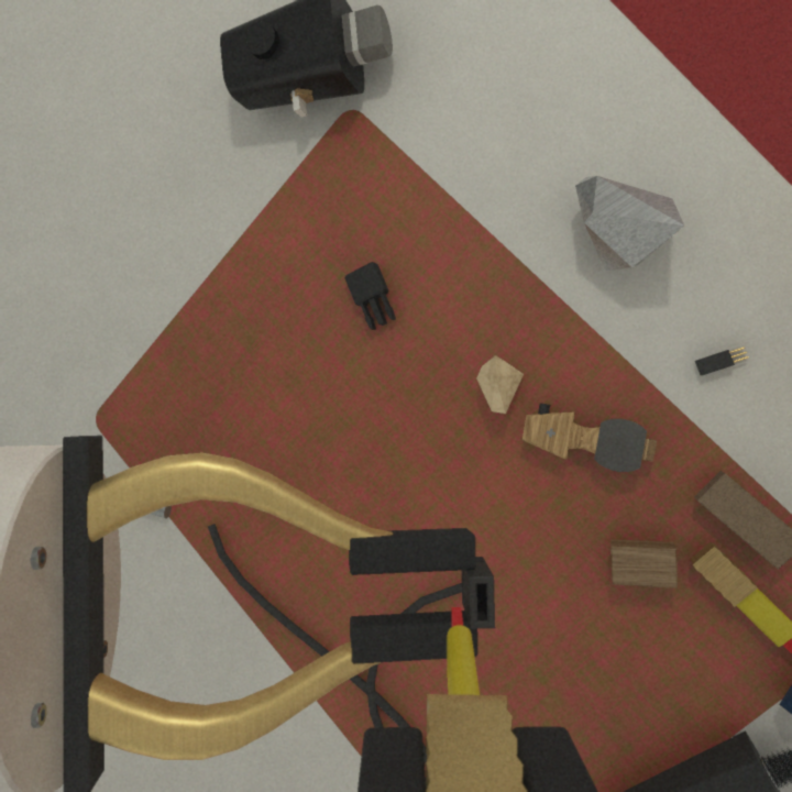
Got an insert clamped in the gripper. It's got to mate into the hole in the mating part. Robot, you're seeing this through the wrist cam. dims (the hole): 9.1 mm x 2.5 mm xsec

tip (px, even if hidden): [456, 624]
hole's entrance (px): [482, 603]
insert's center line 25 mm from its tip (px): [461, 678]
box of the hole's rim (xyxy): [477, 584, 487, 621]
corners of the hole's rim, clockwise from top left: [477, 584], [486, 584], [487, 621], [477, 621]
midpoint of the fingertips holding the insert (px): [466, 760]
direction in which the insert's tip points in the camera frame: [0.05, -0.09, 1.00]
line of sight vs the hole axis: 17 deg
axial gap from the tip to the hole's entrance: 8.3 mm
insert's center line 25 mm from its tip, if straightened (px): [466, 663]
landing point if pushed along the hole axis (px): [453, 613]
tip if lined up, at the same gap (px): [486, 612]
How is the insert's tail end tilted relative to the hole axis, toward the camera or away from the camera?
away
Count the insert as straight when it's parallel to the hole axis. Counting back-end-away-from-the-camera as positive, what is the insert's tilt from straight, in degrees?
6 degrees
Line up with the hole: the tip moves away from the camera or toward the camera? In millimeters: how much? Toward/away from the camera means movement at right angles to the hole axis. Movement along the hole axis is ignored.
0.3 mm toward
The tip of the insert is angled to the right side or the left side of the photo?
It is angled to the right side.
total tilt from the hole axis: 7 deg
